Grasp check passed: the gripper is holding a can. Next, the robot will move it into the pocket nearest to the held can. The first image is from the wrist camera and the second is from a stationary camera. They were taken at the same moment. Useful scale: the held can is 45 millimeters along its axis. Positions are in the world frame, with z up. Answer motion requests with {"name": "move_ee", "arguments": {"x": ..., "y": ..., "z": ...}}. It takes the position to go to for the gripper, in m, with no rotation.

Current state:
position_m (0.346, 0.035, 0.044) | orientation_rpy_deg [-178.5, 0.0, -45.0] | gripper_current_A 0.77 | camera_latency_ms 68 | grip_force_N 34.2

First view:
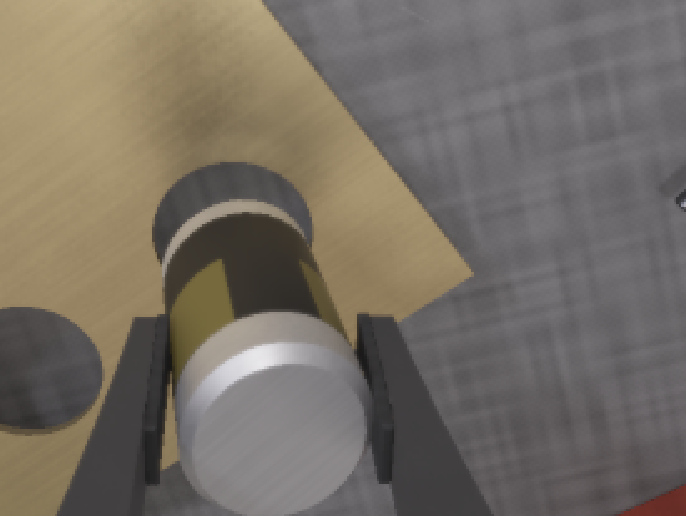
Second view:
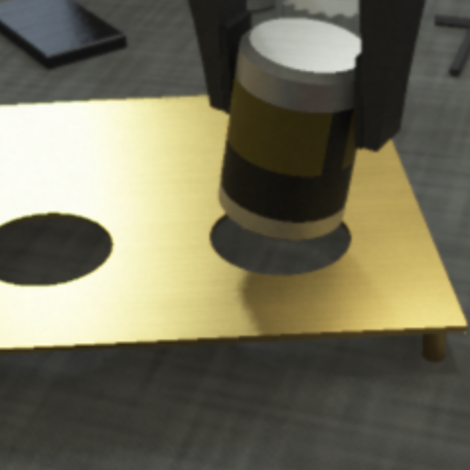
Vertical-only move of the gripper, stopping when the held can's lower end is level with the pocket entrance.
{"name": "move_ee", "arguments": {"x": 0.346, "y": 0.035, "z": 0.036}}
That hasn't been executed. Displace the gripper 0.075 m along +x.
{"name": "move_ee", "arguments": {"x": 0.421, "y": 0.035, "z": 0.044}}
